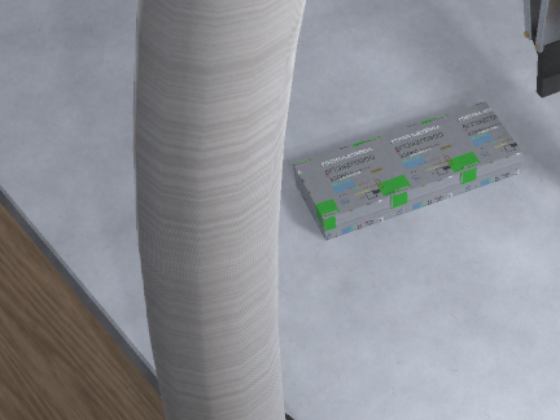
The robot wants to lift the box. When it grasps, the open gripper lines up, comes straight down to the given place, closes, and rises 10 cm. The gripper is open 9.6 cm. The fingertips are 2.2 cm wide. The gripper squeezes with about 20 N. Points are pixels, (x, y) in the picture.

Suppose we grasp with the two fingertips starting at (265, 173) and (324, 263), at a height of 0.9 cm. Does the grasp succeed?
No.
